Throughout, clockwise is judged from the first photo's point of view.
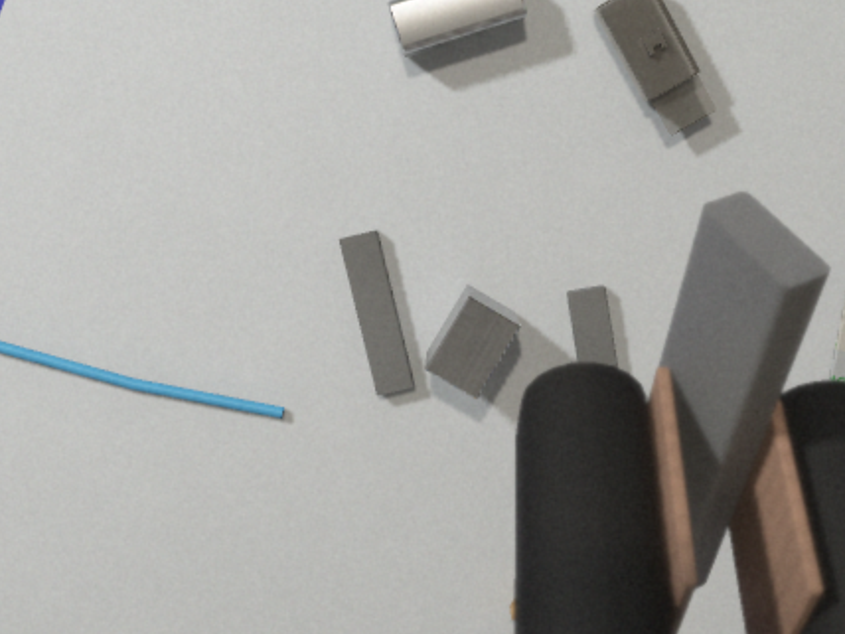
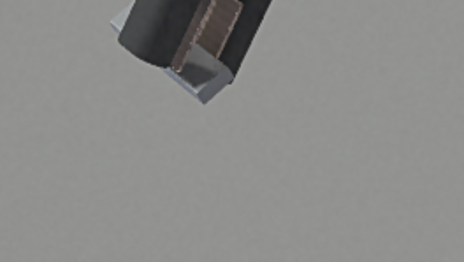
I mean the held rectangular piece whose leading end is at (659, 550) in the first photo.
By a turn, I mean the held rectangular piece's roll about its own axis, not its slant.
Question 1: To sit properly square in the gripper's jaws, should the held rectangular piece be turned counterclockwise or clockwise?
clockwise
